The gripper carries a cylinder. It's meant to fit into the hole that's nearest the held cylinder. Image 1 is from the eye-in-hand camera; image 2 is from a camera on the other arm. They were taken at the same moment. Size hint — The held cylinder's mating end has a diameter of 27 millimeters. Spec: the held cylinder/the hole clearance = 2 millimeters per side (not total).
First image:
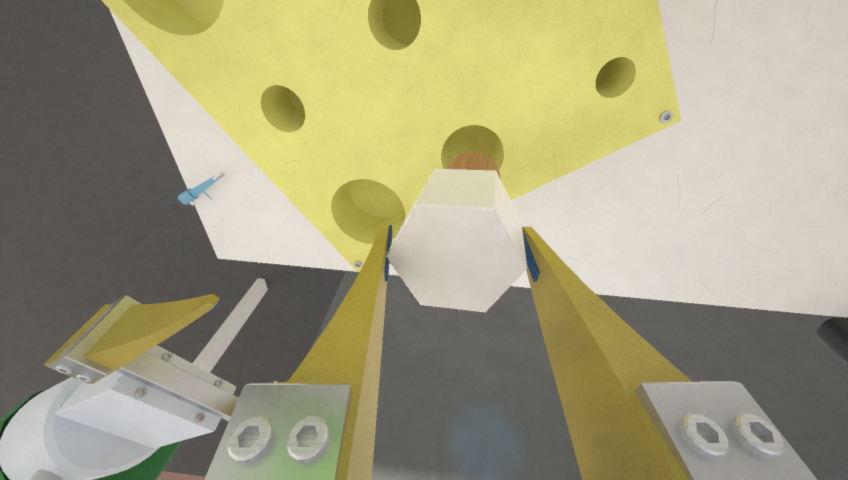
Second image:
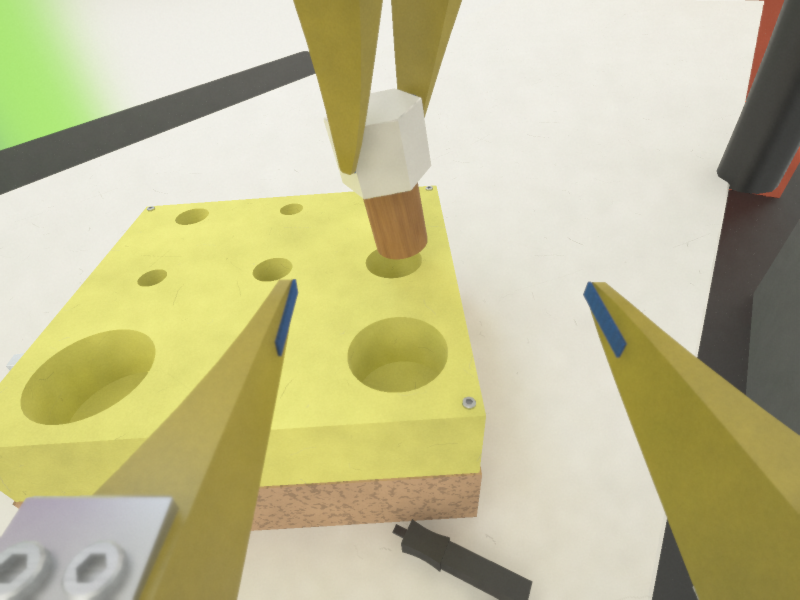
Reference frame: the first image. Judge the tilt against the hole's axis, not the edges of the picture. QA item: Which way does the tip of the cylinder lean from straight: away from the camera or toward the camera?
The tip leans 5° away from the camera.

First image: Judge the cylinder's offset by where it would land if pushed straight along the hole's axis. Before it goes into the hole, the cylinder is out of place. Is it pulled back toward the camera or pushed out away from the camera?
Pushed out
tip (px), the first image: [471, 180]
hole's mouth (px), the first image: [472, 156]
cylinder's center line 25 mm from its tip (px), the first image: [466, 201]
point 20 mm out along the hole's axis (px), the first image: [473, 173]
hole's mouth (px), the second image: [393, 260]
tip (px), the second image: [402, 242]
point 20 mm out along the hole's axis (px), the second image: [391, 229]
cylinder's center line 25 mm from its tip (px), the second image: [392, 201]
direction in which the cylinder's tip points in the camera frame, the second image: [0.18, 0.71, 0.68]
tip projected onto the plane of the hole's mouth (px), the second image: [403, 263]
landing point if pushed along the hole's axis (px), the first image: [470, 168]

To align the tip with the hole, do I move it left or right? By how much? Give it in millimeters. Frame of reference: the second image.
5 mm left

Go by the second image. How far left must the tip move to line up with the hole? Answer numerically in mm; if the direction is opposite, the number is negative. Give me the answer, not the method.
5
